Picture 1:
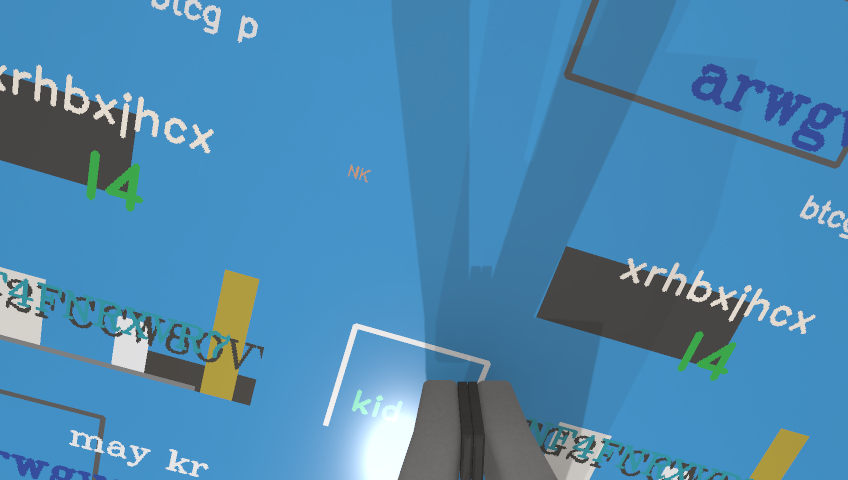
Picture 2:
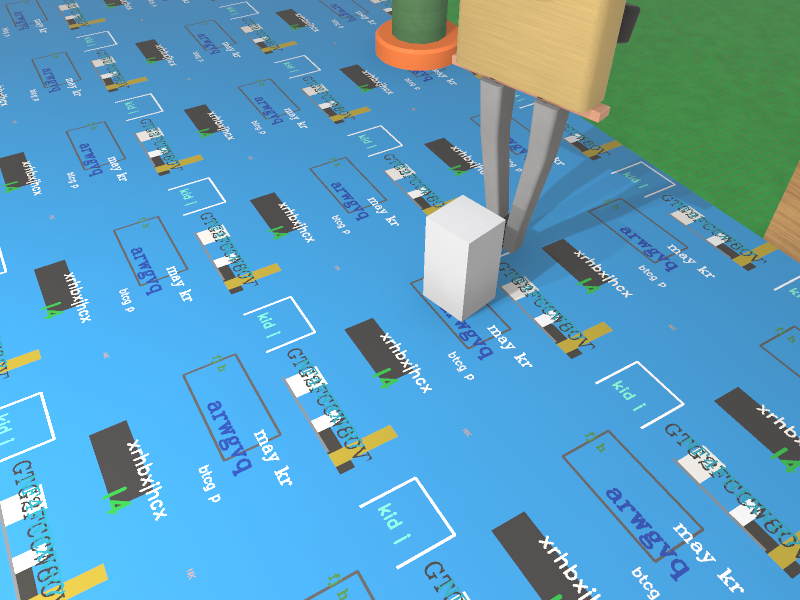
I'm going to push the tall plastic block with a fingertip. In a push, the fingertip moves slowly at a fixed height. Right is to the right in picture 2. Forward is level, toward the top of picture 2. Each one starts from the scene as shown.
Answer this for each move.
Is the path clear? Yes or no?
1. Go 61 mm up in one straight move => Yes
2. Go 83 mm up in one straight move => Yes
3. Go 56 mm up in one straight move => Yes
